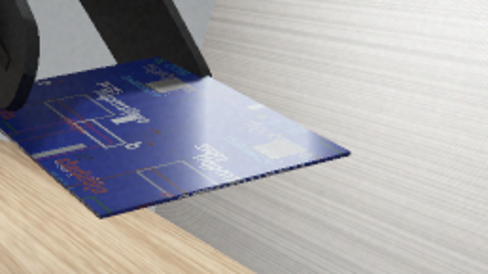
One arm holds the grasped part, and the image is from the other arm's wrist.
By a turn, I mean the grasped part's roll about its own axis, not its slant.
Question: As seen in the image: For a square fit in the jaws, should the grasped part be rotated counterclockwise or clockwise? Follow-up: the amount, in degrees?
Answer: clockwise, 23.1°
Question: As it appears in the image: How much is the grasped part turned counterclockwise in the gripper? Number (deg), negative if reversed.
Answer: 23.1
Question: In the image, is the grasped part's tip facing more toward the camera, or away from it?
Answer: toward
